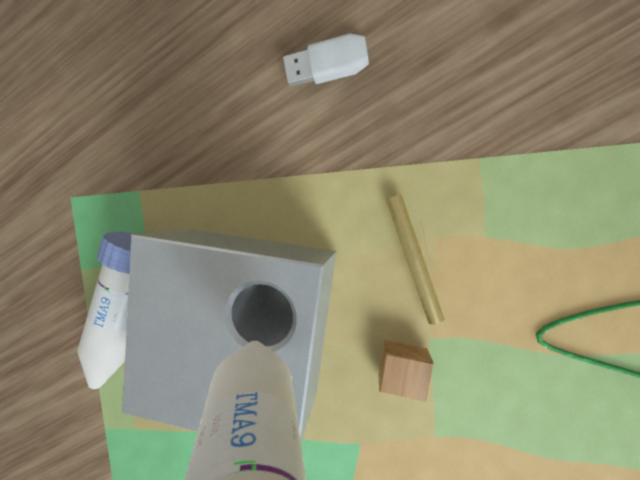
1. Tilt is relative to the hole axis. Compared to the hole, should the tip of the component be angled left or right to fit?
Right.
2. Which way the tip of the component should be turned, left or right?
It should be turned to the right.
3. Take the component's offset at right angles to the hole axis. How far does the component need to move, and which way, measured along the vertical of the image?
10.8 mm toward the top
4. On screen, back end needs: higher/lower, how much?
Higher, 6°
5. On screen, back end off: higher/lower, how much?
Lower, 6°
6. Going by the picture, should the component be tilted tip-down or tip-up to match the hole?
tip-down
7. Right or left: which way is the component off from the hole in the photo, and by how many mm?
Left, 1.3 mm
